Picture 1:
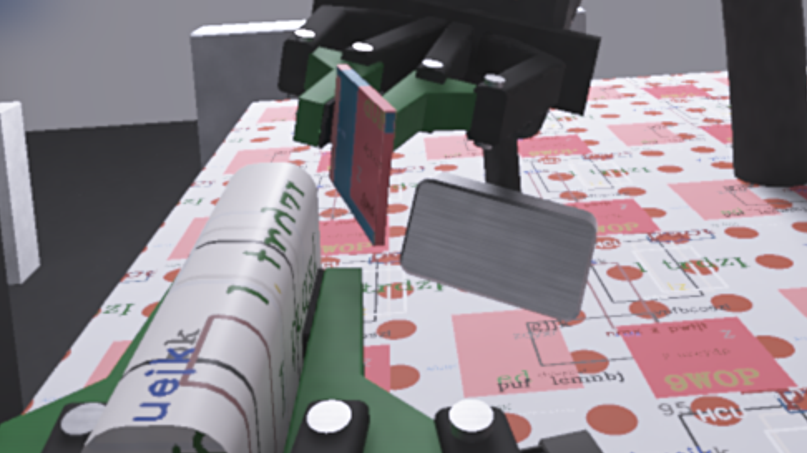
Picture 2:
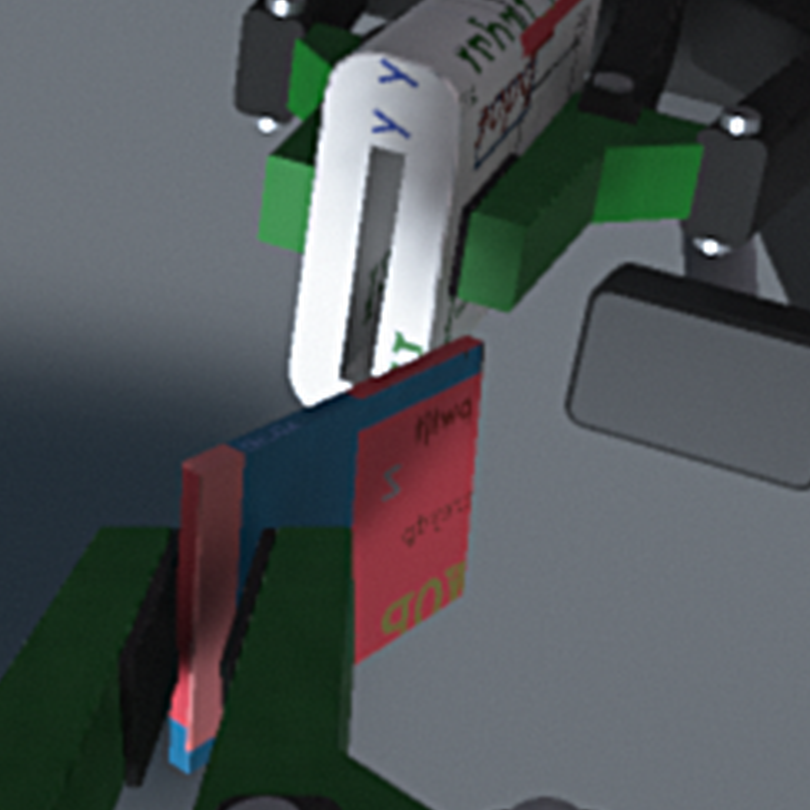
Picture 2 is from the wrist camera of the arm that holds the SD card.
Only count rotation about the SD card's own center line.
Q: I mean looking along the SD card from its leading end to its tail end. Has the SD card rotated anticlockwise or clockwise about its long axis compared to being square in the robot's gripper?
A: anticlockwise
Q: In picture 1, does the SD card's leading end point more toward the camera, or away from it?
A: toward
